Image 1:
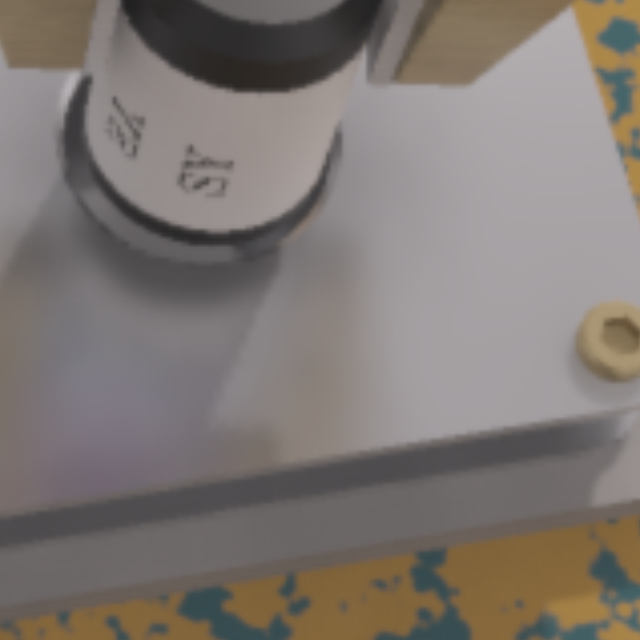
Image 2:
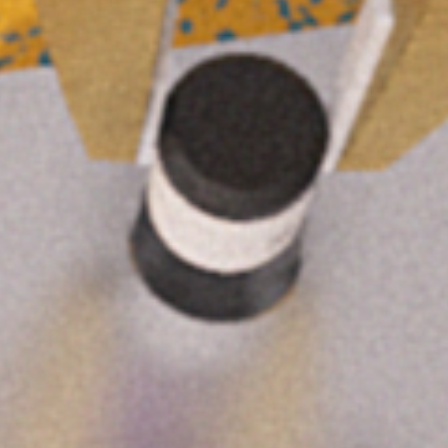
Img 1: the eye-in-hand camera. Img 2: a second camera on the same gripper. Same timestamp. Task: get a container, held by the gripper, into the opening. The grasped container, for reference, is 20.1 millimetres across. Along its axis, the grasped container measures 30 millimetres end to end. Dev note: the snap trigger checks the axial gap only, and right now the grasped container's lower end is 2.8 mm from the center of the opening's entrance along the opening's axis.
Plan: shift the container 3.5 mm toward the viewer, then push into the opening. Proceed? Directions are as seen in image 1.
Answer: No. That move goes the wrong way. Tilt the container's tail end 8° toward the viewer, pivoting on its bottom. Shift the container 3.5 mm away from the viewer. Then guide it straight in.
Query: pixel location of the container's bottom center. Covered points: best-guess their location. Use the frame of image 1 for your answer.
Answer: [197, 157]
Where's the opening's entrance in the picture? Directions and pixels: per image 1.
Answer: [198, 135]
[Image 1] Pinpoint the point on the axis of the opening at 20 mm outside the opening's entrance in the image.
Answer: [227, 23]
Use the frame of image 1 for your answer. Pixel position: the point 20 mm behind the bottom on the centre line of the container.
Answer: [237, 16]
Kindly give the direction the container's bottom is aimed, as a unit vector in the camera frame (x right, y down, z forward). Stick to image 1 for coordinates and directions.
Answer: [-0.07, 0.53, 0.84]
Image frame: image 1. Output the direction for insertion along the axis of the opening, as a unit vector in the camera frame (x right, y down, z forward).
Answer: [-0.02, 0.41, 0.91]
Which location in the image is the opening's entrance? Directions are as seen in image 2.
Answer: [218, 239]
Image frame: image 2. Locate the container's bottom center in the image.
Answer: [223, 207]
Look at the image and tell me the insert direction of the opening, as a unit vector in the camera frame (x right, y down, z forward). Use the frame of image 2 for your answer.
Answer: [-0.02, 0.41, 0.91]
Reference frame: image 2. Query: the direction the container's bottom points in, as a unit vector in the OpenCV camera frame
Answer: [0.02, 0.29, 0.96]
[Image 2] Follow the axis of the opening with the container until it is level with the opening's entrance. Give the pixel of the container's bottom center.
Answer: [221, 216]
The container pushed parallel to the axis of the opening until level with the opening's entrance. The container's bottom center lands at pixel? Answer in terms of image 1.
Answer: [194, 171]
